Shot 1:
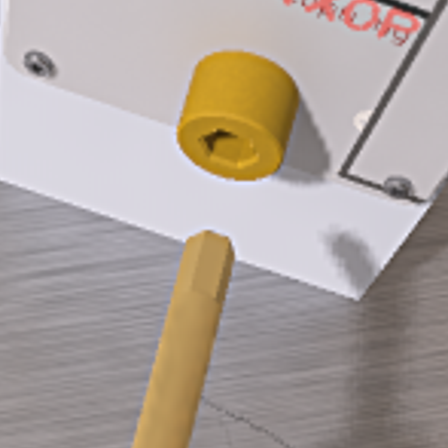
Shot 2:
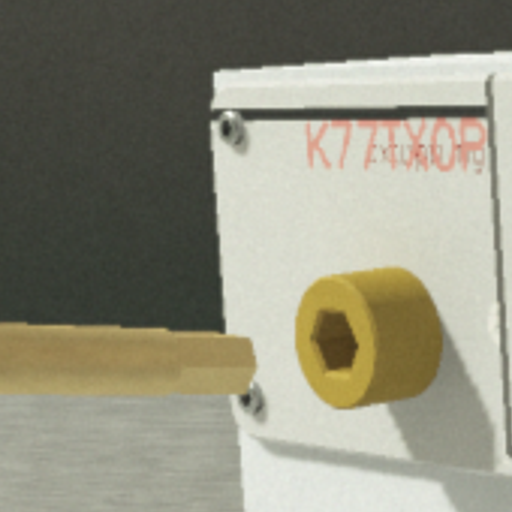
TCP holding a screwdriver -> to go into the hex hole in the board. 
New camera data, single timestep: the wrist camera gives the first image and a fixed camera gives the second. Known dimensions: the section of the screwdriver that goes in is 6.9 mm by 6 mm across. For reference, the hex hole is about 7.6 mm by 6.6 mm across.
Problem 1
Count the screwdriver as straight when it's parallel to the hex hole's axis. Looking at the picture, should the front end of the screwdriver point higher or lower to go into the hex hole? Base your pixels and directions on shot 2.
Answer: higher
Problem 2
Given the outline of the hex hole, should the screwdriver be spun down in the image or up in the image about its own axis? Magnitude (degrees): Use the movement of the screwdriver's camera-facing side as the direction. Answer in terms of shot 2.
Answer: 3° up
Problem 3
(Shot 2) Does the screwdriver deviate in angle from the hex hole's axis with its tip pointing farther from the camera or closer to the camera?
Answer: Farther
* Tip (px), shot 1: [212, 244]
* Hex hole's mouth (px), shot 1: [228, 149]
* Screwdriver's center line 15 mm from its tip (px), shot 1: [187, 340]
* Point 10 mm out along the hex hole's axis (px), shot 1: [209, 217]
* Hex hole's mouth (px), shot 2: [333, 343]
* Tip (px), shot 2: [241, 364]
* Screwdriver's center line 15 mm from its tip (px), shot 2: [121, 361]
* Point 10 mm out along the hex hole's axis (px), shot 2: [259, 355]
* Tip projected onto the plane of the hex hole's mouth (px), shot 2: [341, 347]
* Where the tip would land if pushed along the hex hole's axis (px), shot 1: [237, 154]
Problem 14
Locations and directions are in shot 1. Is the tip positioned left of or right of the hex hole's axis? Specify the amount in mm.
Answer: 1.3 mm right
